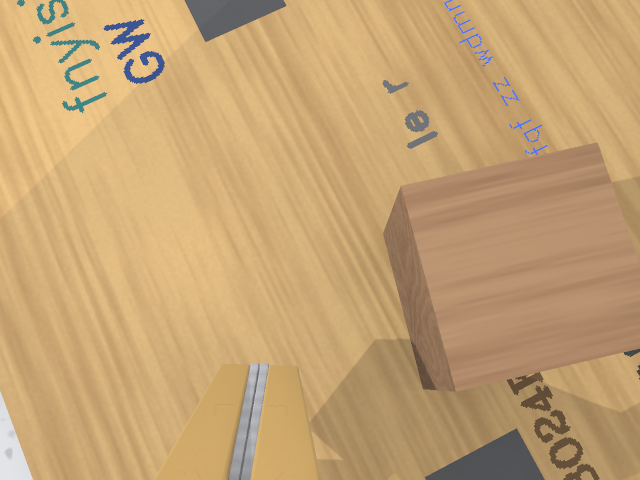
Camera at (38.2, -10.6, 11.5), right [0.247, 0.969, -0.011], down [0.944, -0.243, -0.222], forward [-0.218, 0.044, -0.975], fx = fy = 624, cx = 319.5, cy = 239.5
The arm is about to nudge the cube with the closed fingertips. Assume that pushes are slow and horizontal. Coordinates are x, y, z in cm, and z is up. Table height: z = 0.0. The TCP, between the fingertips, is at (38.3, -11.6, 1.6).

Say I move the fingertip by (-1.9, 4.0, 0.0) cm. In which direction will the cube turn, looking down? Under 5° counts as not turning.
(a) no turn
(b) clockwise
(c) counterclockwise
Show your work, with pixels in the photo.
The push goes from (261, 404) to (475, 228).
In the photo, it goes mostly right.
The center of mass is at (501, 278).
The push's line passes above the center of mass.
Pushing right, above the center of mass, turns it clockwise.
Answer: b

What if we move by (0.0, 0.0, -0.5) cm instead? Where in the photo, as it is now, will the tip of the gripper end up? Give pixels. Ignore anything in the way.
(265, 403)
